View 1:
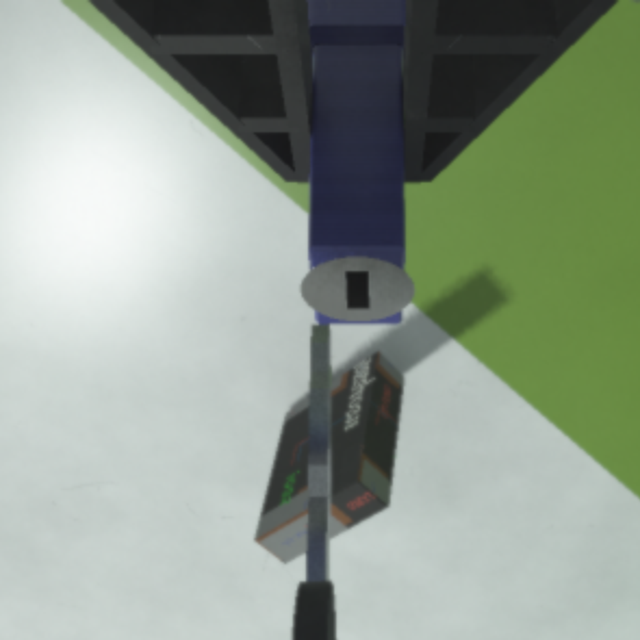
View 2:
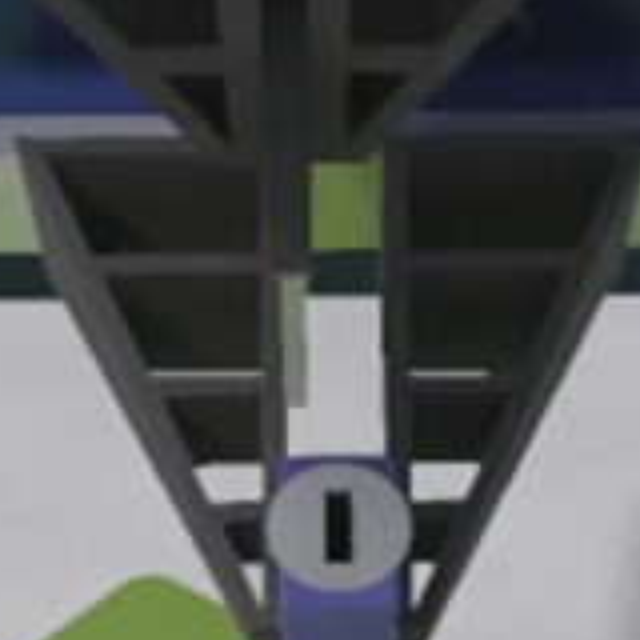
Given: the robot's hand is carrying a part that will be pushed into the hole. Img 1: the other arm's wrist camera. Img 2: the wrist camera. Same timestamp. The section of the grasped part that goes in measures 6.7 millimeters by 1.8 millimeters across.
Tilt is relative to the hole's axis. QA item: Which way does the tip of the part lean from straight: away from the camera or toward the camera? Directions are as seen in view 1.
The tip leans 2° toward the camera.
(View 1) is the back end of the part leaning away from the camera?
yes
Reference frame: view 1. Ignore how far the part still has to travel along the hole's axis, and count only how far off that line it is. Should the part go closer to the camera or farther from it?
Farther
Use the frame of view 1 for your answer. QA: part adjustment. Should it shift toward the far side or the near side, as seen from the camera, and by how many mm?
Far side, 7.6 mm
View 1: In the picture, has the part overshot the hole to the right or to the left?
It has overshot to the left.
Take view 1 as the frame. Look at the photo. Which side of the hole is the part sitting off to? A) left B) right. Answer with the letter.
A
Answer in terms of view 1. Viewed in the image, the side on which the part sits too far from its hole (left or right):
Left
